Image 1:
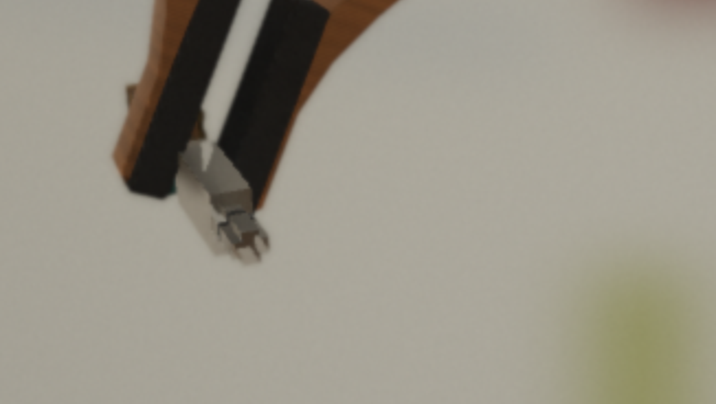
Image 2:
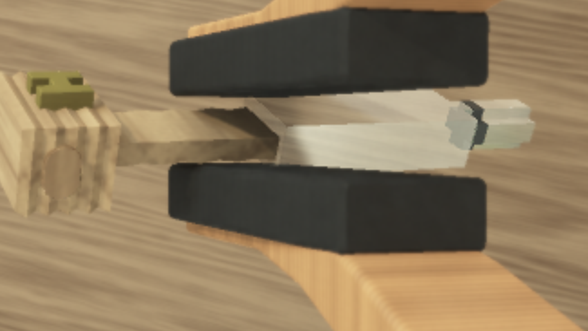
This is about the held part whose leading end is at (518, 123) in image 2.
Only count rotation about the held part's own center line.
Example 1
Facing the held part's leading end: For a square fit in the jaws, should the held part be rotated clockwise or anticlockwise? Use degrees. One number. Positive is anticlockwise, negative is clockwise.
-25
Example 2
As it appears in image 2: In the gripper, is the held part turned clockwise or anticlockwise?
clockwise
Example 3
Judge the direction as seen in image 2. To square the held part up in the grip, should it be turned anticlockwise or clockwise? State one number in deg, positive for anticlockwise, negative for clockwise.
25
